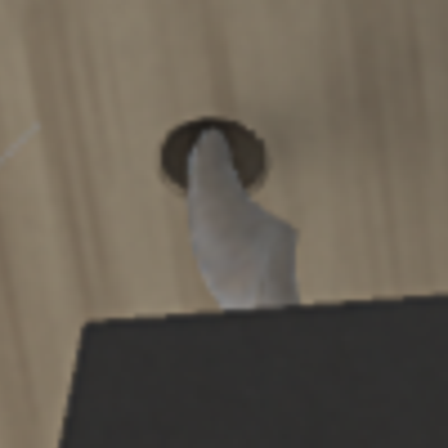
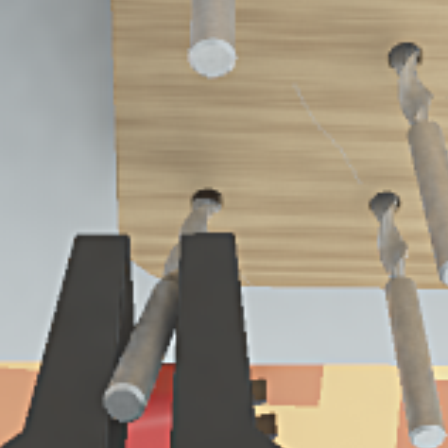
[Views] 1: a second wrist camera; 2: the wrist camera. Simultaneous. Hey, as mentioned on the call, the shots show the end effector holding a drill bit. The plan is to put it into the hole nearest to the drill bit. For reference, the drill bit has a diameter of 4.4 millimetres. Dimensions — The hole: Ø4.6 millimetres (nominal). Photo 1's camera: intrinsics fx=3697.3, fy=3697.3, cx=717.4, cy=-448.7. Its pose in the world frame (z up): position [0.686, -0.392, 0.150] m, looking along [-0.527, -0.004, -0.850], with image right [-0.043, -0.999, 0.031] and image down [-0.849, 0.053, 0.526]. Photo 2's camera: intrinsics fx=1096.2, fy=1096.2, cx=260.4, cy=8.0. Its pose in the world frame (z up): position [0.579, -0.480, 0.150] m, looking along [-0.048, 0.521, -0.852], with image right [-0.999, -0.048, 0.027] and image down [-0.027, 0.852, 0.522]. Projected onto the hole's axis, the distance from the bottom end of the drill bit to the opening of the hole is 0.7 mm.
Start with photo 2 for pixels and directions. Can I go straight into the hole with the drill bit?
Not yet. Swing the drill bit's tail end 8° right and 20° to the far side, pivoting on its leading end. Then push it straight in.
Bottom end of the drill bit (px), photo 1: [209, 172]
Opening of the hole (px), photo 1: [212, 162]
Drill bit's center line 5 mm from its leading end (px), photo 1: [238, 230]
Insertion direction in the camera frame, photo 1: [-0.03, -0.53, 0.85]
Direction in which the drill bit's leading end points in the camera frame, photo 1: [-0.36, -0.35, 0.86]
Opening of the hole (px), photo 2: [207, 201]
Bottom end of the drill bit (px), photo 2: [207, 205]
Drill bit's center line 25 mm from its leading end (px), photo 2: [177, 276]
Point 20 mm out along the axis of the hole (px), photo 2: [205, 301]
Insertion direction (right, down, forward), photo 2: [-0.03, -0.52, 0.85]
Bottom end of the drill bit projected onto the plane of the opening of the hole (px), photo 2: [207, 201]
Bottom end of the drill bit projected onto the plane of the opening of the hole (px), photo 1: [210, 162]
